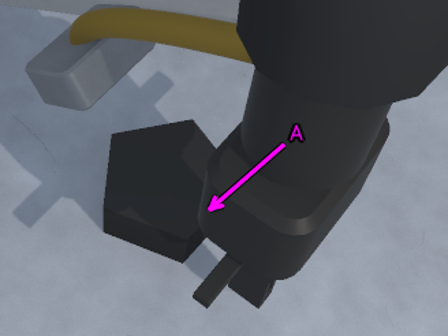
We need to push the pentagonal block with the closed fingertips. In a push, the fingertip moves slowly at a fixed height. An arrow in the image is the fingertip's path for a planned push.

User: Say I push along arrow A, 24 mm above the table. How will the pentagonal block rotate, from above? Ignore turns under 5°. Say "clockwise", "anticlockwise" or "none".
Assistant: clockwise
